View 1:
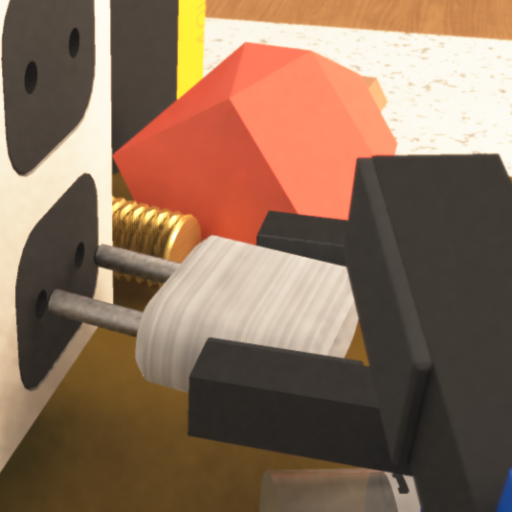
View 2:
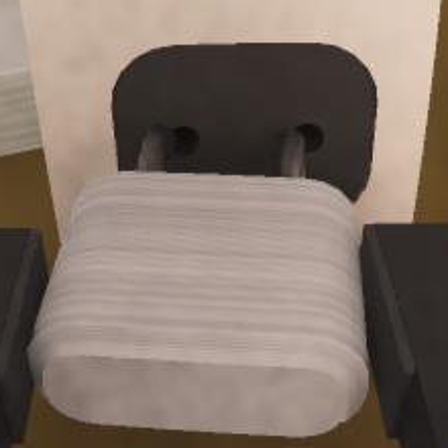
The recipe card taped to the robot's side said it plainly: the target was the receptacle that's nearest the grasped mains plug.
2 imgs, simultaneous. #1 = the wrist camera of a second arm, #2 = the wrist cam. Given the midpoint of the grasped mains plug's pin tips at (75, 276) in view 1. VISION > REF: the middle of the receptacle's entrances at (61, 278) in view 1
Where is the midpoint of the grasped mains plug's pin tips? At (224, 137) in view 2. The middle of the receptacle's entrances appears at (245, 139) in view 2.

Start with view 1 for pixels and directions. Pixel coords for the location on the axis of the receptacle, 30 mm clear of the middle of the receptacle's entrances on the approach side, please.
(221, 305)
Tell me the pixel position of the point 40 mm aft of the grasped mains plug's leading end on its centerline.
(292, 333)
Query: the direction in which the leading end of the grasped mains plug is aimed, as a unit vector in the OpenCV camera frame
[-0.92, -0.22, 0.33]
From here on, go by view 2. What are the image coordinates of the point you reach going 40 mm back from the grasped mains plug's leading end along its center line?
(200, 339)
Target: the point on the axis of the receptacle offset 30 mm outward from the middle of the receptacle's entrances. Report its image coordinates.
(254, 263)
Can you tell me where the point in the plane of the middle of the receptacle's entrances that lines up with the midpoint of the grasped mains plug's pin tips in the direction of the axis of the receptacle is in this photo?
(224, 123)
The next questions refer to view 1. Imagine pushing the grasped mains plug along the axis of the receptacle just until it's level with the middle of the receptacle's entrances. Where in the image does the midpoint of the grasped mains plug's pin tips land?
(54, 273)
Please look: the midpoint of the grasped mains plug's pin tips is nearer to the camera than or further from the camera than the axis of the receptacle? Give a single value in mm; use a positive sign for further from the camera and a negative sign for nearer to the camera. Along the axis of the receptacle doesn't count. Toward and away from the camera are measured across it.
-4.2
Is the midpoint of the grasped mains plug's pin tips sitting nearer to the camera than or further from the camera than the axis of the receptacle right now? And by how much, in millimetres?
nearer, 4.2 mm
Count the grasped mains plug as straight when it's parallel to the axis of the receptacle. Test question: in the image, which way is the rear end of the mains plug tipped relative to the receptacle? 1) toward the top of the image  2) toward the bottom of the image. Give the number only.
2
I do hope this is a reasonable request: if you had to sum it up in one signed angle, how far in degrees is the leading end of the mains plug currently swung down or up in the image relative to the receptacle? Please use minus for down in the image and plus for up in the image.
+5.0°
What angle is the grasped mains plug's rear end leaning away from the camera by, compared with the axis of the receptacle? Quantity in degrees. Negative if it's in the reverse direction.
-2.5
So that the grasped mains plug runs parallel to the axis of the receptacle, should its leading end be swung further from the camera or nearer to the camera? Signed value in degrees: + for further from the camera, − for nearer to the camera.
-2.5
